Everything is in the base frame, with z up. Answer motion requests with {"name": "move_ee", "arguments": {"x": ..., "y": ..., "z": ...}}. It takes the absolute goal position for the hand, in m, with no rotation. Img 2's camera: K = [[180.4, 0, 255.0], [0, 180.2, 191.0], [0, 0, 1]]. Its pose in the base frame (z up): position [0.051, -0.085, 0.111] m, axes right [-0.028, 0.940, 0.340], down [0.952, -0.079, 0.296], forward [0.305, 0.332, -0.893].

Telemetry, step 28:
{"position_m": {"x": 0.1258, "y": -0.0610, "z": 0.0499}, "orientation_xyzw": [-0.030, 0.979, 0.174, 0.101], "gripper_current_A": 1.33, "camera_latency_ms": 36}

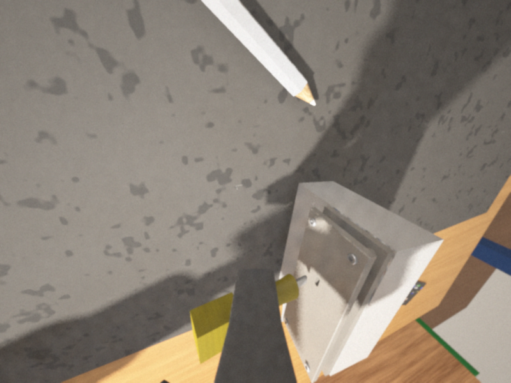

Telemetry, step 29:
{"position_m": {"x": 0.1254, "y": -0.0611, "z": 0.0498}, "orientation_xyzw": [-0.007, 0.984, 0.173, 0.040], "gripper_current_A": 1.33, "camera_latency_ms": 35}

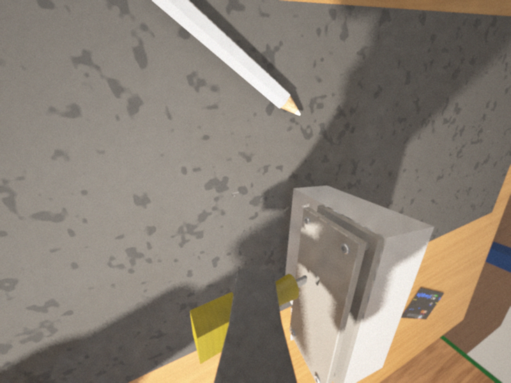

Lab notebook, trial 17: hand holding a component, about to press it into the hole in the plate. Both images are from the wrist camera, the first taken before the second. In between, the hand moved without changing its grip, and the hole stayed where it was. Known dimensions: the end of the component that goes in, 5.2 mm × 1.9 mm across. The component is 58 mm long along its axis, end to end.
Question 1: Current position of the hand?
{"x": 0.1254, "y": -0.0611, "z": 0.0498}
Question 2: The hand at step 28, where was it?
{"x": 0.1258, "y": -0.0610, "z": 0.0499}
